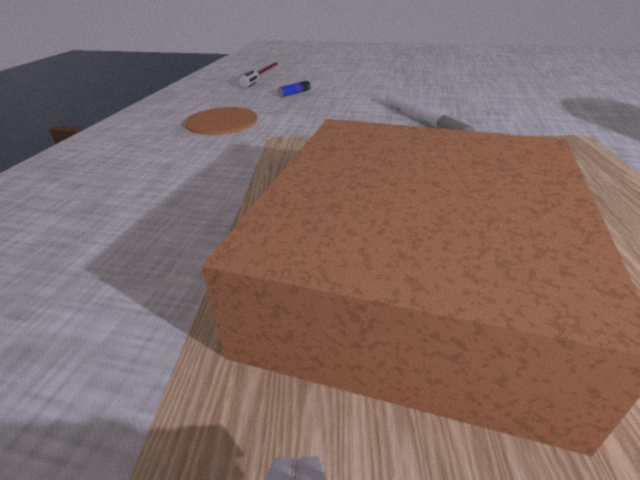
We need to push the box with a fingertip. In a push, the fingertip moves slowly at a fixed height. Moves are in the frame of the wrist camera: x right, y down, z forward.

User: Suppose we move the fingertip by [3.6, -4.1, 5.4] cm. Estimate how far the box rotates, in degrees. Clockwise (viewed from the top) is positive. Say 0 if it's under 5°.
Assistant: 0

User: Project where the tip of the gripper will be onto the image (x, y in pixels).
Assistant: [379, 318]

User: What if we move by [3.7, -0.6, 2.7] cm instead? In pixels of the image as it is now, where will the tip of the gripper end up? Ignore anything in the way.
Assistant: [391, 417]

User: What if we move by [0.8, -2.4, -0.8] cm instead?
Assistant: [320, 410]

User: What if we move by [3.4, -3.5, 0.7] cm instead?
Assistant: [393, 363]
